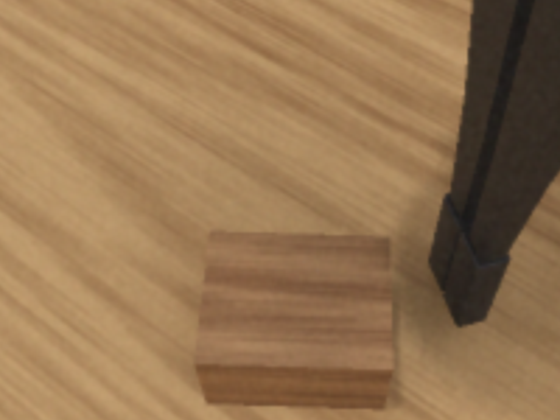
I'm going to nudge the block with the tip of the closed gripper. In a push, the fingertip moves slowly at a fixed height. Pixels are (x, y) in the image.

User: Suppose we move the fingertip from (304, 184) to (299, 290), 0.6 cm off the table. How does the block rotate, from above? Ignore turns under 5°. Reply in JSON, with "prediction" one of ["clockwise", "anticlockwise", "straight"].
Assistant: {"prediction": "straight"}
